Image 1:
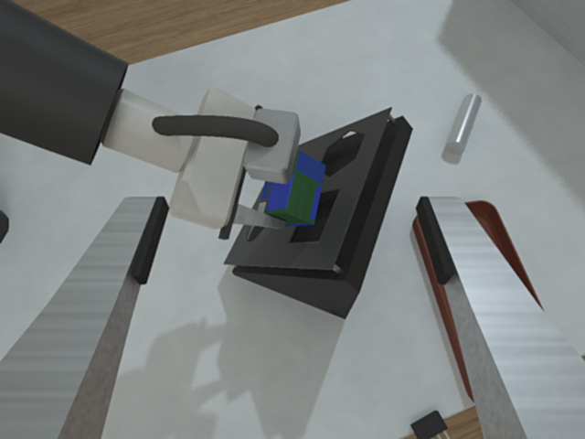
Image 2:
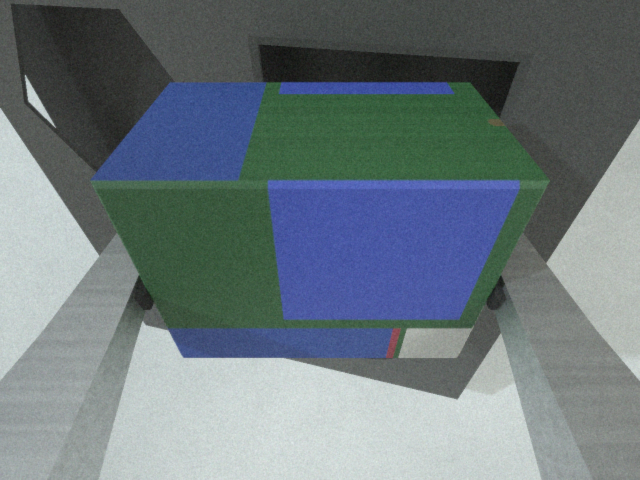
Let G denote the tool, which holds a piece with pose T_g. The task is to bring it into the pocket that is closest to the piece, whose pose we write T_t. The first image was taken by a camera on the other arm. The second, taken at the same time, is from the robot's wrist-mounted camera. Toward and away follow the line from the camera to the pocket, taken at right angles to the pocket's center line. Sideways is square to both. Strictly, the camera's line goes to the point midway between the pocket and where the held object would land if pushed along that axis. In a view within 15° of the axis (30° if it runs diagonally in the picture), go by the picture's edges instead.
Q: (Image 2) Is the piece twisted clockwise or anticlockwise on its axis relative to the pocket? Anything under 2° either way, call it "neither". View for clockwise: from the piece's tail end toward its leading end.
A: neither
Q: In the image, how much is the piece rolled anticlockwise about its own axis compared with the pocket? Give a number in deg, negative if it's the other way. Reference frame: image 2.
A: -1
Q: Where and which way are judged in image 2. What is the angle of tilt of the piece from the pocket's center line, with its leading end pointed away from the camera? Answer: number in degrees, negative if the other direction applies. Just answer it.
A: 6
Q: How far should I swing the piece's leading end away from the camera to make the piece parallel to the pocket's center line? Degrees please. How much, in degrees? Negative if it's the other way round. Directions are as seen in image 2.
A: -6
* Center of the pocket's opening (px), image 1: (313, 215)
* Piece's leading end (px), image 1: (304, 197)
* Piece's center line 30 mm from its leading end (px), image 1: (281, 186)
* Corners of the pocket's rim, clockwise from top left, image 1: (309, 194), (339, 188), (318, 240), (288, 242)
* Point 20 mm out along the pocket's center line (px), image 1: (299, 204)
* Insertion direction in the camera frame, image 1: [0.69, 0.53, 0.48]
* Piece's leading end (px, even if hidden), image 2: (320, 176)
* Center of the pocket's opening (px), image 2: (371, 143)
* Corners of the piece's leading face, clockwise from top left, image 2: (176, 84), (463, 84), (421, 241), (218, 241)
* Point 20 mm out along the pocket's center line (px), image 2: (358, 186)
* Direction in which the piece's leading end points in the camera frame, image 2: [0.00, -0.69, 0.73]
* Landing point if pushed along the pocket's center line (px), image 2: (336, 138)
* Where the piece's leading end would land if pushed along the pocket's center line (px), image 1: (317, 207)
